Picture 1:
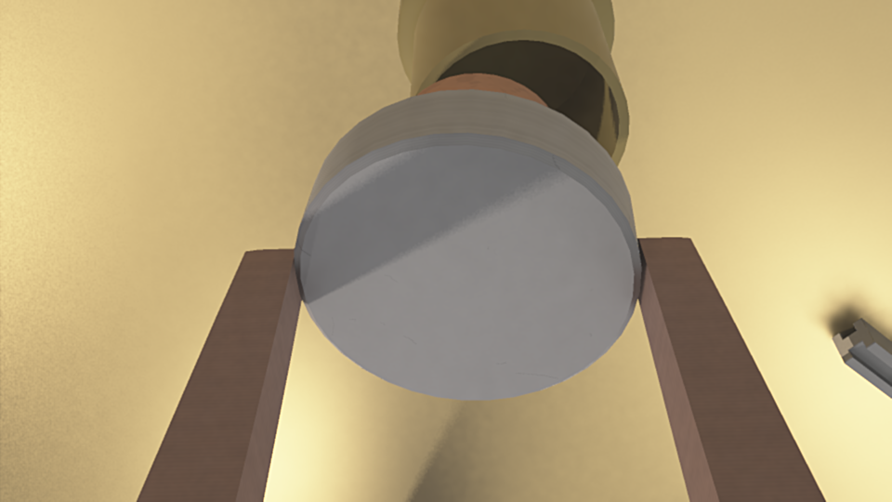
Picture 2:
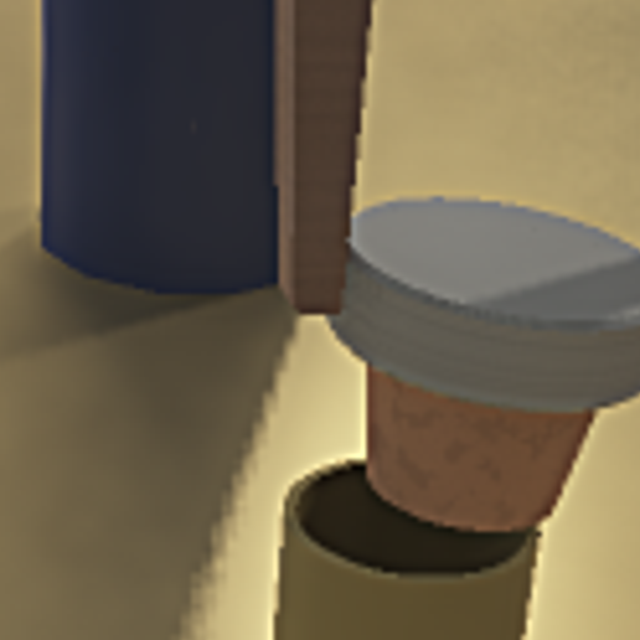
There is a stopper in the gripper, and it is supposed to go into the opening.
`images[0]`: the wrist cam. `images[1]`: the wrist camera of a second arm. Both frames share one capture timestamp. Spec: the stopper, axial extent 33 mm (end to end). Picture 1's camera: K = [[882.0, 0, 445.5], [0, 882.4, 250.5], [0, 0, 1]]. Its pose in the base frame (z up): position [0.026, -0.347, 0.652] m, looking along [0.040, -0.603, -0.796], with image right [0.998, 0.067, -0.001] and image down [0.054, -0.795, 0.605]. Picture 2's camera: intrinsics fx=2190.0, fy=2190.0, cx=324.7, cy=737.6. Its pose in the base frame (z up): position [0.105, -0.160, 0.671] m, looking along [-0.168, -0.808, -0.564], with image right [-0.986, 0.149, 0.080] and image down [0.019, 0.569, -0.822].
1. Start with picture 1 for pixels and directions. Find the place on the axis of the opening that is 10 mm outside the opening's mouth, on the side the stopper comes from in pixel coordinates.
[522, 167]
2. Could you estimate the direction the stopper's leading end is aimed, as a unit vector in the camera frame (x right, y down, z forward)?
[0.08, -0.62, 0.78]
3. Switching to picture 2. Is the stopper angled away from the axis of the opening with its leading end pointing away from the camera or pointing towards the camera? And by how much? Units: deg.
Towards, 2.6°
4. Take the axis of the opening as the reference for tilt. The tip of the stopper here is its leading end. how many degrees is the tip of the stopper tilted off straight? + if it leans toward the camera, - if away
+2.6°
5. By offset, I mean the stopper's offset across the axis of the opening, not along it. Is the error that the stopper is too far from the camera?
Yes
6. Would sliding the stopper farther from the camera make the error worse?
Yes
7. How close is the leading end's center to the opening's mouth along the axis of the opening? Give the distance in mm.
4.4 mm
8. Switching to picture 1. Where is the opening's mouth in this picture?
[518, 134]
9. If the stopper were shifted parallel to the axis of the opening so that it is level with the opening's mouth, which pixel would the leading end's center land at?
[476, 135]
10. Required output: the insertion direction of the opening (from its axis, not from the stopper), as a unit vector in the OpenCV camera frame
[0.00, -0.60, 0.80]
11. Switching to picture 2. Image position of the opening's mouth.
[412, 516]
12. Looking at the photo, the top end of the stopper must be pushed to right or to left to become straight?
left
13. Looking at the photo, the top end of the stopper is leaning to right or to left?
right
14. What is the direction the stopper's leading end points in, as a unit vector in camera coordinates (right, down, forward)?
[-0.15, 0.84, 0.53]
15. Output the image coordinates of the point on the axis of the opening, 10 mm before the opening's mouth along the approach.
[419, 451]
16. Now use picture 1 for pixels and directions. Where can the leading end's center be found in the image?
[477, 149]
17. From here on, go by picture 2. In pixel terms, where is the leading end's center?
[461, 485]
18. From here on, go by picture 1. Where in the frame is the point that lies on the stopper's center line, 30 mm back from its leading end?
[466, 273]
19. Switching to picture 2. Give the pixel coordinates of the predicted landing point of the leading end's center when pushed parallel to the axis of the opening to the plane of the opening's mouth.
[457, 514]
